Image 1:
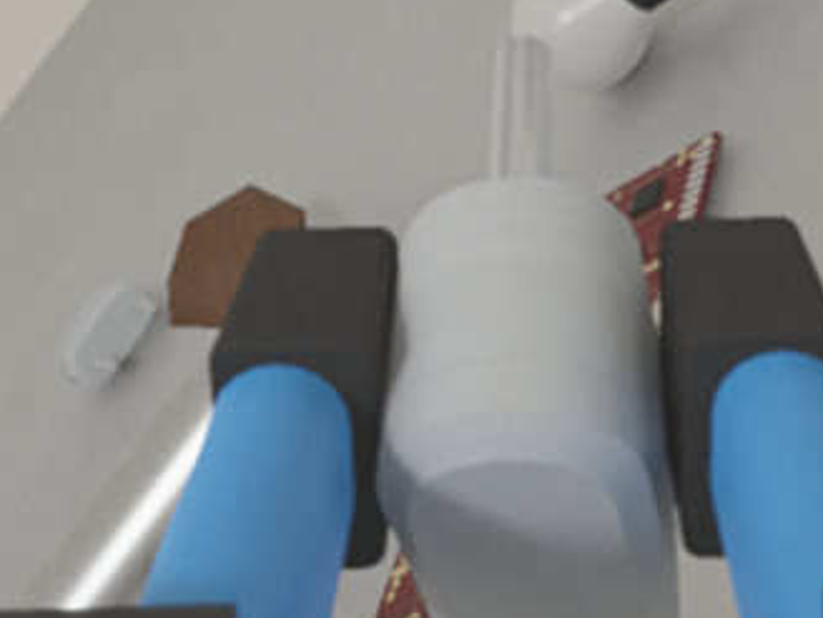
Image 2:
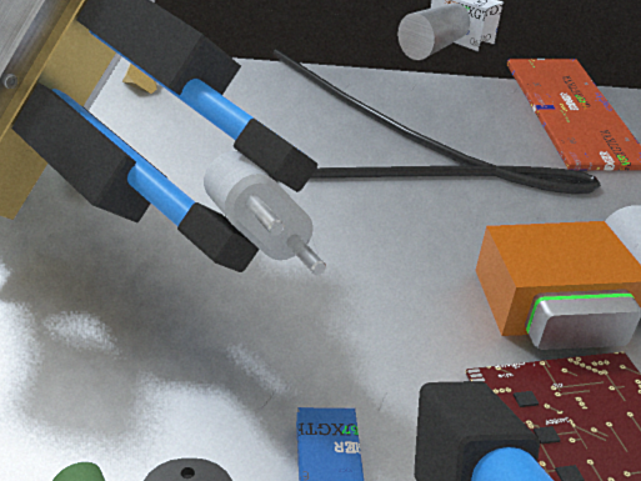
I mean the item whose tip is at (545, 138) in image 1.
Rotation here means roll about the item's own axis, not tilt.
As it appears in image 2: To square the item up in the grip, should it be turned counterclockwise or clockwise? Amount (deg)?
counterclockwise, 10°

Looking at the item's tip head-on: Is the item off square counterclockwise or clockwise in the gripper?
clockwise
